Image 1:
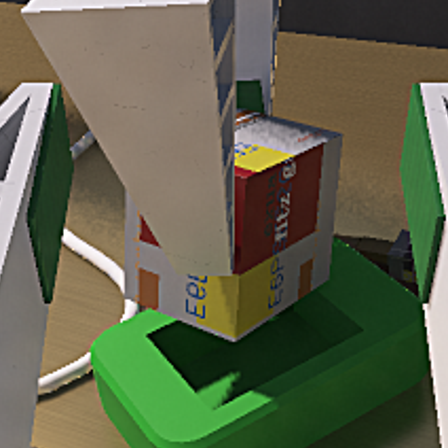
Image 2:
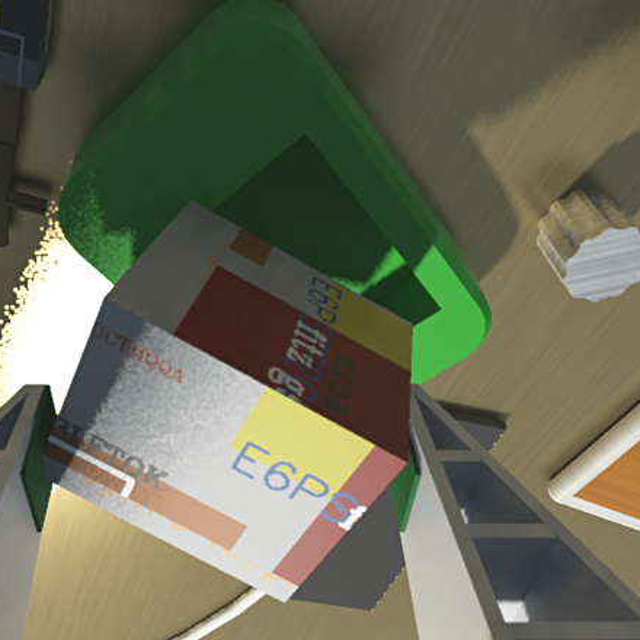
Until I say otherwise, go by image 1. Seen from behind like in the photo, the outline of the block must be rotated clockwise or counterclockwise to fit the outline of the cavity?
clockwise

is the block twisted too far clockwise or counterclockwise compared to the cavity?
counterclockwise

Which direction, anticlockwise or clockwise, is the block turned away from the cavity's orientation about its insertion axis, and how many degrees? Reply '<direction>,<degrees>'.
anticlockwise,25

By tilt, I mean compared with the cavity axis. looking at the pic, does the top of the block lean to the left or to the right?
right

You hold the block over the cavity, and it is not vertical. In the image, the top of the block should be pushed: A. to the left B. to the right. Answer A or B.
A

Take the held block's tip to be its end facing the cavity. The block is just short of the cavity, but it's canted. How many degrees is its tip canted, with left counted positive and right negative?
+12°

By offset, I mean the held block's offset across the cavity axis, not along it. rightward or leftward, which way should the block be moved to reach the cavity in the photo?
rightward

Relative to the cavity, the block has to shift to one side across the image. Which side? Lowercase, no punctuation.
right

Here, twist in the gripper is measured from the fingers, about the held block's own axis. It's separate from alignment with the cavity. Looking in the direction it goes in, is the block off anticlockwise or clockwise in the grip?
clockwise

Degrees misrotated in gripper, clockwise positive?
+25°

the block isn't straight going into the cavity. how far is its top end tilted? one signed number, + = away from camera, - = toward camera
+11°

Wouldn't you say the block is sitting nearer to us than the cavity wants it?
No
